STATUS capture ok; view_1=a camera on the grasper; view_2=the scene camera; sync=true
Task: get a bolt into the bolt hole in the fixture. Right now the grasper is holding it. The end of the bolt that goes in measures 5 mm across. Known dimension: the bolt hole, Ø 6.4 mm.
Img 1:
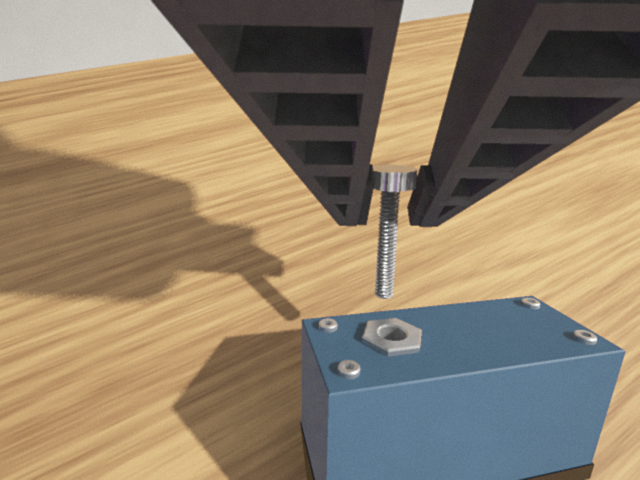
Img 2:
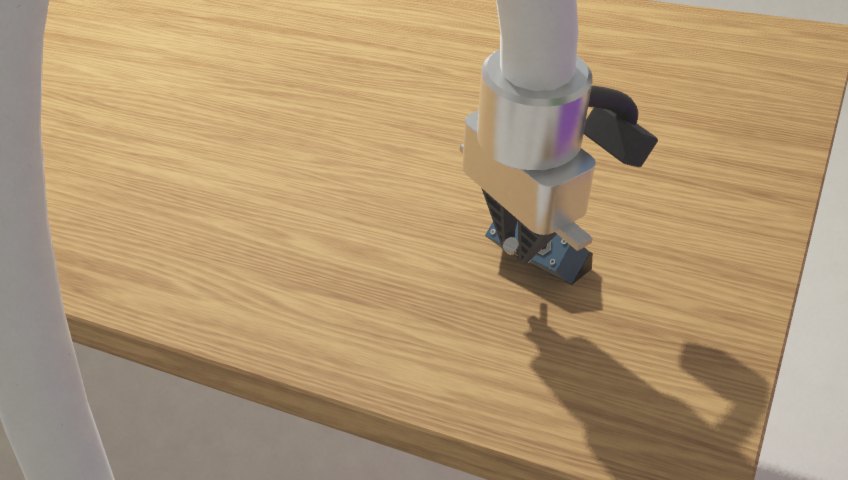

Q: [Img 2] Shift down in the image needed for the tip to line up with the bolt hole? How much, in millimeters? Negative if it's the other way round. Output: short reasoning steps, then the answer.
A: Tip at x=527, y=260, bolt hole at x=542, y=245
Gap along the axis ≈ 2.1 mm
Pushed straight in, it lands at x=529, y=260
Its miss has a component of 12.8 px down in the image
Scale that way ≈ 1.28 px/mm
Offset = 12.8 / 1.28 = 10.0 mm
So: -10.0
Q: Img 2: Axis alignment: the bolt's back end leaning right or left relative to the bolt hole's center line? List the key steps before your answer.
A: Tip at x=527, y=260
30 mm back along its center line: x=512, y=246
If it were straight, that would be at x=511, y=247
The difference has a component of 1.4 px right
At about 1.32 px/mm, that's 1.4 / 1.32 = 1.1 mm
Its back end leans asin(1.1 / 30) = 2° that way, so its tip points left
So: right
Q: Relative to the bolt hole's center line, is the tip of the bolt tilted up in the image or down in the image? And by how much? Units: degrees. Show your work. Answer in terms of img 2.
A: Tip at x=527, y=260
30 mm back along its center line: x=512, y=246
If it were straight, that would be at x=511, y=247
The difference has a component of 0.5 px up in the image
At about 1.32 px/mm, that's 0.5 / 1.32 = 0.4 mm
Its back end leans asin(0.4 / 30) = 1° that way, so its tip points down in the image
So: down, 1 degree
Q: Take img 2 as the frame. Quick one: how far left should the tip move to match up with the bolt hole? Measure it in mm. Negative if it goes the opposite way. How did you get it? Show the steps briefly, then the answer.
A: Tip at x=527, y=260, bolt hole at x=542, y=245
Gap along the axis ≈ 2.1 mm
Pushed straight in, it lands at x=529, y=260
Its miss has a component of 14.5 px left
Scale that way ≈ 1.28 px/mm
Offset = 14.5 / 1.28 = 11.3 mm
So: -11.3
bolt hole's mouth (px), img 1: x=392, y=332
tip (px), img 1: x=383, y=294
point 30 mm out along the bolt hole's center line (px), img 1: x=403, y=203
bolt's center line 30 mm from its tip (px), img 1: x=390, y=182
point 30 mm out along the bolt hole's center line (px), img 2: x=526, y=232
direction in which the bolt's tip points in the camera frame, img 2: [0.46, 0.33, 0.82]
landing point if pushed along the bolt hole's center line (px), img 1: x=383, y=301
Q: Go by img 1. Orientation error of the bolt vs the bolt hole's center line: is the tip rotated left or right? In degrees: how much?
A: 0 degrees
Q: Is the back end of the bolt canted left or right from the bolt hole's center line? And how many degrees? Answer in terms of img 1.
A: 0 degrees
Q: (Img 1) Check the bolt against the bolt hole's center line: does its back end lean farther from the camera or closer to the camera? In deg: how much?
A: closer, 2 degrees
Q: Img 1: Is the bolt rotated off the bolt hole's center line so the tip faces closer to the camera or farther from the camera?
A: farther
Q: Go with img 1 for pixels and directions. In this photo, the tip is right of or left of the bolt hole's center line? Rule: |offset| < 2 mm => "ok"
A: left
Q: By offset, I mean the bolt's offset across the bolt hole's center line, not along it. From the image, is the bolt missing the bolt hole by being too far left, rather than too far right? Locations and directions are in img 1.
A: Yes
